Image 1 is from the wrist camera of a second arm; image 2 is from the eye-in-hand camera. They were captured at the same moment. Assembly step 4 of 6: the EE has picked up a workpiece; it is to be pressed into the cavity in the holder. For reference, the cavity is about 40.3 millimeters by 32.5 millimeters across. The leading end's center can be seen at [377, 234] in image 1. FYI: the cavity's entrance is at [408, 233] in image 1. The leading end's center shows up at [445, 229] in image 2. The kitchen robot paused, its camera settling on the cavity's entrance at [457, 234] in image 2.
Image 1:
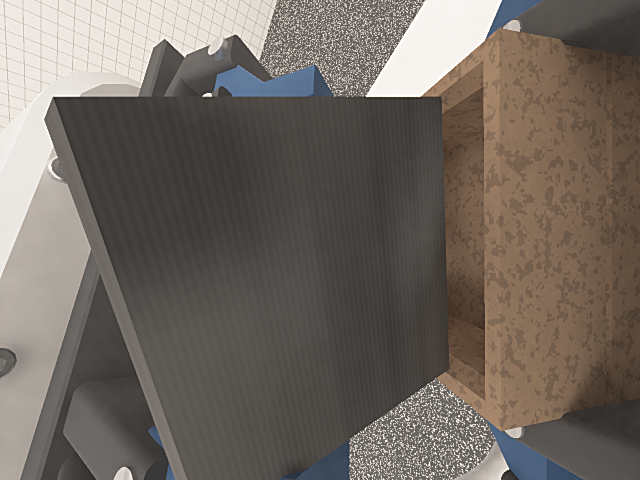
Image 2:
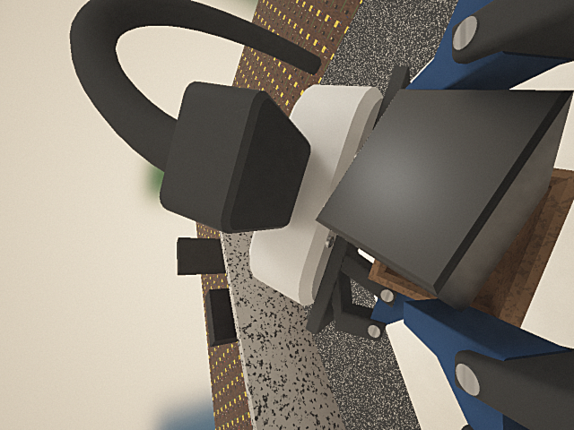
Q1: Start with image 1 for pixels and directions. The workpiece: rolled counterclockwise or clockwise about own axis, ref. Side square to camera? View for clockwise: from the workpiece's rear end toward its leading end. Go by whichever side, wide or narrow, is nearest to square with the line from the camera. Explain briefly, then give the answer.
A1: Across its leading end, its midline runs from [368, 131] to [385, 320]
Square to the camera, that would run from [349, 142] to [406, 328]
So it's rolled about 18° clockwise
Answer: Clockwise
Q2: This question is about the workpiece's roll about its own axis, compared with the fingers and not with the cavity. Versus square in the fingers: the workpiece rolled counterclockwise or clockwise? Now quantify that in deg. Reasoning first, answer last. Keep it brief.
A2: Across its leading end, its midline runs from [368, 131] to [385, 320]
Square in the fingers, that would run from [344, 148] to [414, 329]
So it's rolled about 25° clockwise
Answer: Clockwise, 25°
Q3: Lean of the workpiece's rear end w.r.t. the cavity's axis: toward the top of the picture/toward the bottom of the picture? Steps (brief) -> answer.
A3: Leading end at [377, 234]
30 mm back along its center line: [195, 288]
If it were straight, that would be at [194, 237]
The difference has a component of 46.6 px toward the bottom of the picture
At about 7.18 px/mm, that's 46.6 / 7.18 = 6.5 mm
Its rear end leans asin(6.5 / 30) = 13° that way, so its leading end points toward the top of the picture
Answer: Down
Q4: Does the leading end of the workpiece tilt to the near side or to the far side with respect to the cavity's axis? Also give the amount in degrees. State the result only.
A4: Far side, 15°
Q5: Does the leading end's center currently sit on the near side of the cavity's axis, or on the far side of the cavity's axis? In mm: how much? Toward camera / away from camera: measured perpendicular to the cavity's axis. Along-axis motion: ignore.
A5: Near side, 3.7 mm
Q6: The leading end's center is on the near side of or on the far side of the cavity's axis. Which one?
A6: Near side
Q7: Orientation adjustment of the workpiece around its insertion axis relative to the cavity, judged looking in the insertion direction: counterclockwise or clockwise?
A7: counterclockwise
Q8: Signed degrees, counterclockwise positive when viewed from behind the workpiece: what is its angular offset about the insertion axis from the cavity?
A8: -10
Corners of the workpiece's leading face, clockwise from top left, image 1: [326, 144], [440, 108], [447, 356], [346, 297]
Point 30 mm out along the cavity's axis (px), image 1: [250, 236]
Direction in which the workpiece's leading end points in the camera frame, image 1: [0.86, -0.24, 0.44]
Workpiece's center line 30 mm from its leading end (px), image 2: [419, 181]
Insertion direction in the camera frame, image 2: [0.53, 0.10, 0.85]
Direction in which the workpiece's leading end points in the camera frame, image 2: [0.63, 0.37, 0.69]
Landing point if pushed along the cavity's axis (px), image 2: [444, 230]
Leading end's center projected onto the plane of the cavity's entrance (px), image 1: [419, 233]
